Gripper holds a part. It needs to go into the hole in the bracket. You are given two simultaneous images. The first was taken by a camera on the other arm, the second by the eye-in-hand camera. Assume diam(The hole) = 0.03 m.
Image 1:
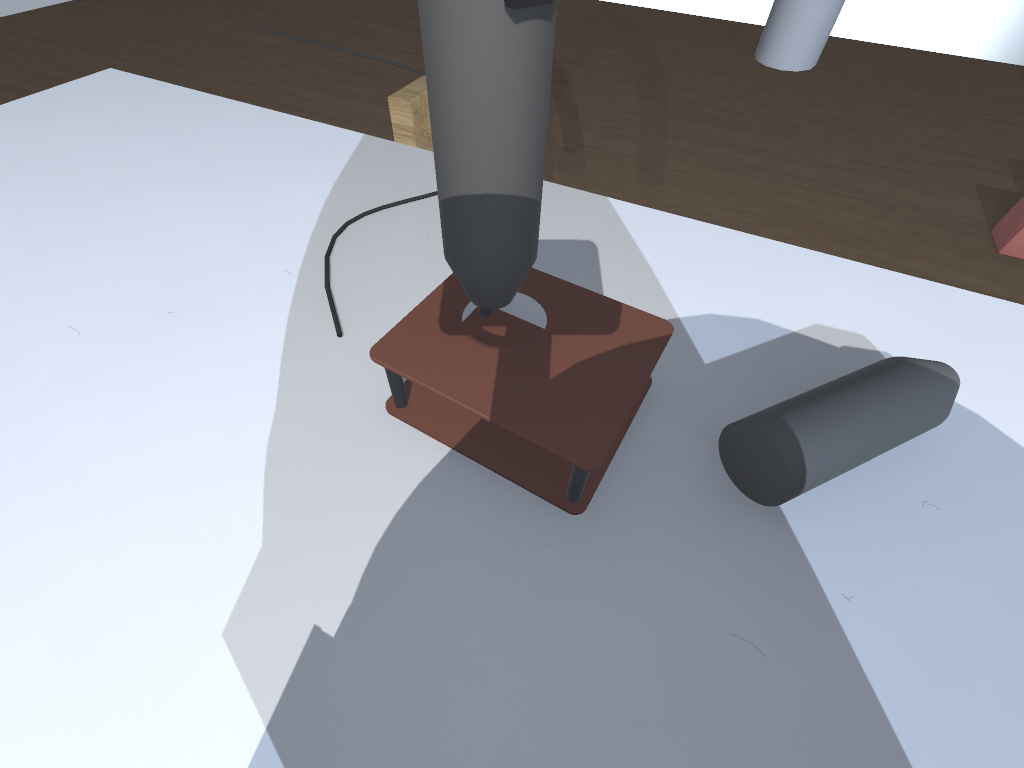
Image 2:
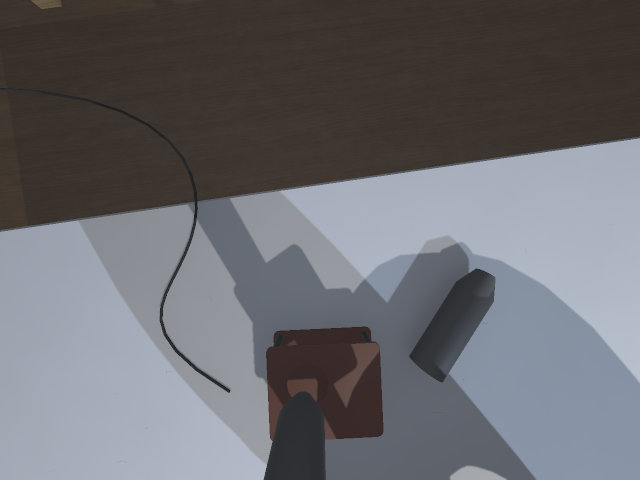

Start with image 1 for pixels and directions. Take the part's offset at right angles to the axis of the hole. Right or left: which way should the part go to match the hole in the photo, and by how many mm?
Right, 4.6 mm
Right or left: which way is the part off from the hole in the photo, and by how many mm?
Left, 4.6 mm
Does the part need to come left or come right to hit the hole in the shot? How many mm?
Right, 4.6 mm
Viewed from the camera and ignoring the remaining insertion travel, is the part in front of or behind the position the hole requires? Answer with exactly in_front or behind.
in_front
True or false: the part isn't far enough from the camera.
True
